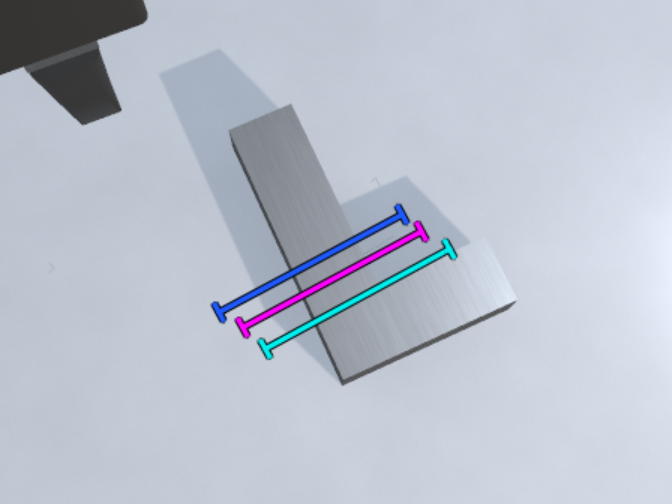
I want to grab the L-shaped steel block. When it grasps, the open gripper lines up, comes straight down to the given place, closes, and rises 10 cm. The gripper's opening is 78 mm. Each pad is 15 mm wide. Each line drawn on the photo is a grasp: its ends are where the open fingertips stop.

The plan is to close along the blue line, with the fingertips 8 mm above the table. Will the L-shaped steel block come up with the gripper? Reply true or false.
true
